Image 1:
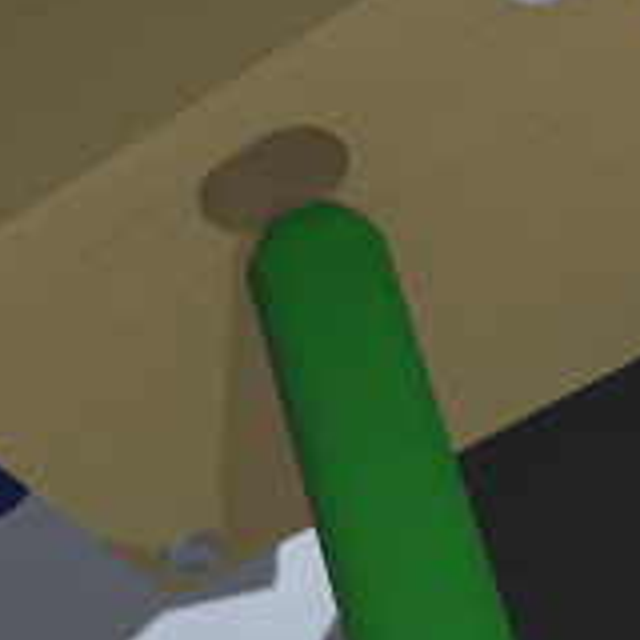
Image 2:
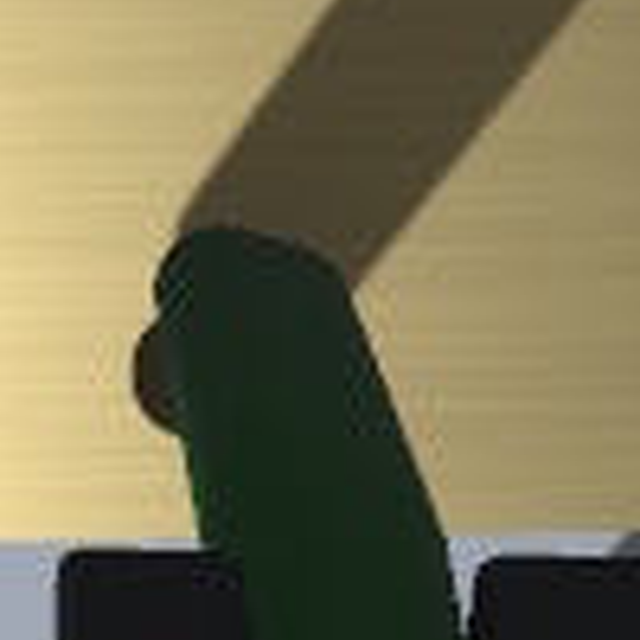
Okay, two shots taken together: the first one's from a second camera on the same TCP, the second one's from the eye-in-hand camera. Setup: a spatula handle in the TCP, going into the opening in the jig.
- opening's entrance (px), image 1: (272, 180)
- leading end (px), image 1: (305, 225)
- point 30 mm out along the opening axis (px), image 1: (337, 468)
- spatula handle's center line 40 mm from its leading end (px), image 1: (421, 617)
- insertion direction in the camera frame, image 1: [-0.15, -0.85, 0.50]
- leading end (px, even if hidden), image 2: (247, 281)
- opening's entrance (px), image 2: (237, 370)
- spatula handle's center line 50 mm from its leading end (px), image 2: (325, 555)
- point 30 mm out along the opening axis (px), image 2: (295, 551)
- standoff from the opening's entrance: 0.3 mm
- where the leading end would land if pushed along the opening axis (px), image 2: (246, 280)
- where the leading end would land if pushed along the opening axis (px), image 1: (305, 222)
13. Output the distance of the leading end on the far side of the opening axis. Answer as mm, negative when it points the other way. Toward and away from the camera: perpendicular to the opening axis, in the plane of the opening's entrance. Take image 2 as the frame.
-5.3
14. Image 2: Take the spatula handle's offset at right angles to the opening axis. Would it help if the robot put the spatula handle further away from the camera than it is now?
Yes
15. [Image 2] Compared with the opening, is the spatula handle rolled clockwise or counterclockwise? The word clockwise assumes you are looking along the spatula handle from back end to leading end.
clockwise
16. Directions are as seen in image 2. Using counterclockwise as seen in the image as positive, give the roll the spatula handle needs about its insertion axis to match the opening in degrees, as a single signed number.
17.3
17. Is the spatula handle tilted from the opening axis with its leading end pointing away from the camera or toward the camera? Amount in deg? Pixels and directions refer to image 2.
away, 2.8 deg
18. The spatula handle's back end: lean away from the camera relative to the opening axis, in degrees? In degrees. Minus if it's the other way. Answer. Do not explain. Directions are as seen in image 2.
-2.8
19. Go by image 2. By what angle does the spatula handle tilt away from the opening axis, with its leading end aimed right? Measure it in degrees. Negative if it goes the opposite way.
1.0
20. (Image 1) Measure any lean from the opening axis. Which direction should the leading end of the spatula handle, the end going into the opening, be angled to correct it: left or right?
right
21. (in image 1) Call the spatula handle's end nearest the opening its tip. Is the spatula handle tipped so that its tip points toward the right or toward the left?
Its tip points toward the left.
